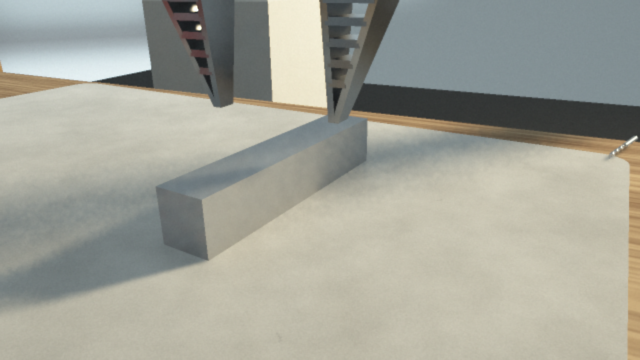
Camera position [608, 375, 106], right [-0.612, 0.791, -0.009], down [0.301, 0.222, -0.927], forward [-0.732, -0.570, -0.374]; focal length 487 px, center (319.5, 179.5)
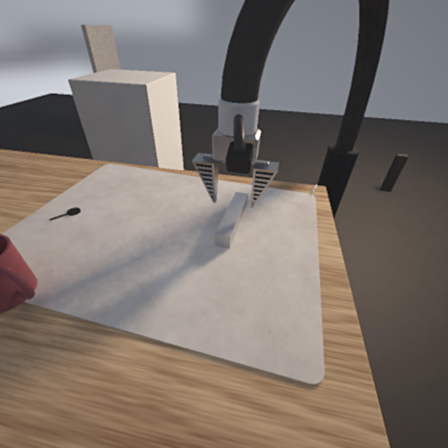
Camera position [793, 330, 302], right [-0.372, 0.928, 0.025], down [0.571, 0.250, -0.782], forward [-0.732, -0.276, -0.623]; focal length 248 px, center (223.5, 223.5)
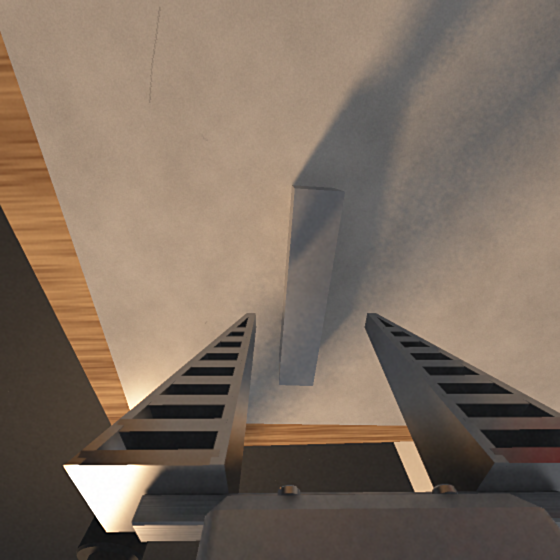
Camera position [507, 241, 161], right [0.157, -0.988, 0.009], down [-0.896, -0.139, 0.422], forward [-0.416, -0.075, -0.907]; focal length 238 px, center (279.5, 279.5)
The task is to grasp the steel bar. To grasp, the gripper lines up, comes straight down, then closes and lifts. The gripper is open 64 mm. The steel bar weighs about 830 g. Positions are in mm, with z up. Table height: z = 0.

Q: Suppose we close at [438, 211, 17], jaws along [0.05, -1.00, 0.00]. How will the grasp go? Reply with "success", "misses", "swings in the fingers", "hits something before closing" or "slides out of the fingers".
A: success
